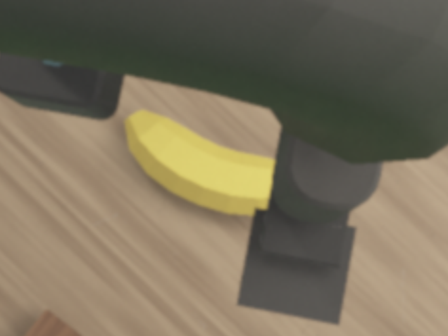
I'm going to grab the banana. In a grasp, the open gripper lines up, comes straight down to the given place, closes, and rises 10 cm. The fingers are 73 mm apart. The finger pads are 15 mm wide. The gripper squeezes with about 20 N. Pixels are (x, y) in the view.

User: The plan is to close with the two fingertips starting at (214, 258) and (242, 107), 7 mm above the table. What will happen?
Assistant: It's held firmly, and lifts cleanly.
